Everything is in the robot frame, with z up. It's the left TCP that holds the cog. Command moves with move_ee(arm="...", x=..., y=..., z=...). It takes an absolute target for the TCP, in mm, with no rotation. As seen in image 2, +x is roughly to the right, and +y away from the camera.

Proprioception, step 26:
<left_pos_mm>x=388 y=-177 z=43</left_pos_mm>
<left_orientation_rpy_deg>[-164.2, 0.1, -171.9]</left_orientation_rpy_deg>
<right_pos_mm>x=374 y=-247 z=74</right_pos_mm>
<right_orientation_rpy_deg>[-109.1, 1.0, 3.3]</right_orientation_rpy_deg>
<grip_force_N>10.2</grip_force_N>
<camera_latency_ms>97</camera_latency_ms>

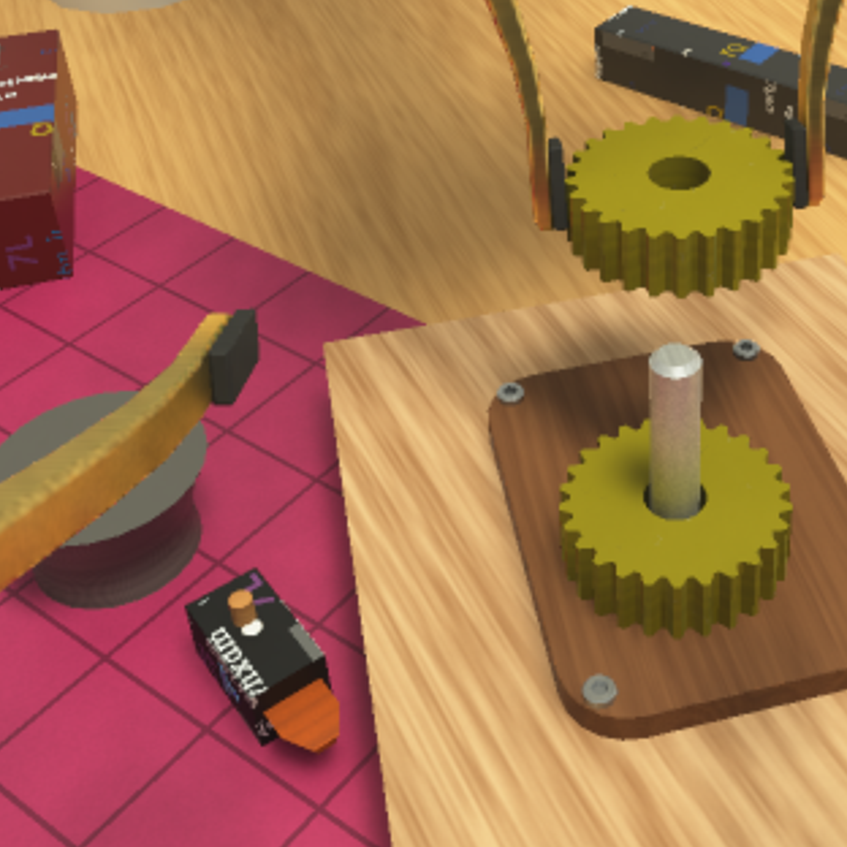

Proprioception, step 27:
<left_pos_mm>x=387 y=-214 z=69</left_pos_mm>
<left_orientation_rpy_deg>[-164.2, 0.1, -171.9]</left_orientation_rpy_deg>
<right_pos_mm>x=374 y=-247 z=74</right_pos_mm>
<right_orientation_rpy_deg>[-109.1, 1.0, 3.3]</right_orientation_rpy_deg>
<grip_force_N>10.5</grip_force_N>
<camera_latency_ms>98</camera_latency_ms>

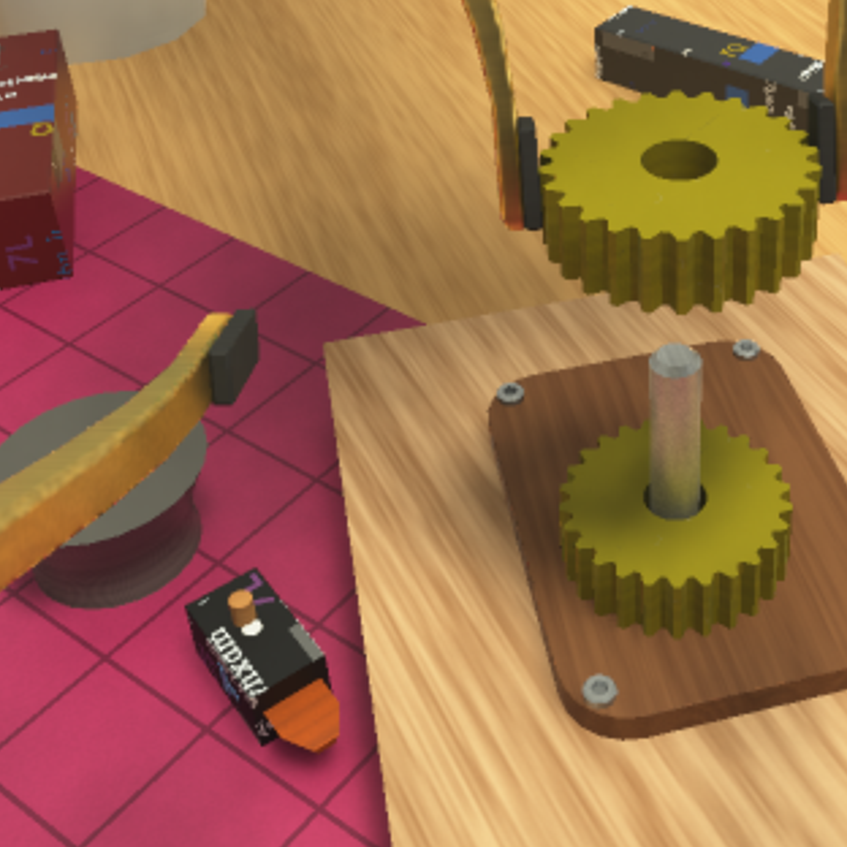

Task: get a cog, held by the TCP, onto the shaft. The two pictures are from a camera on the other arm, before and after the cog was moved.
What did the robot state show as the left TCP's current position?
x=387 y=-214 z=69

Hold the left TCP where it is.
move_ee(arm="left", x=387, y=-214, z=69)

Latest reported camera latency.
98 ms
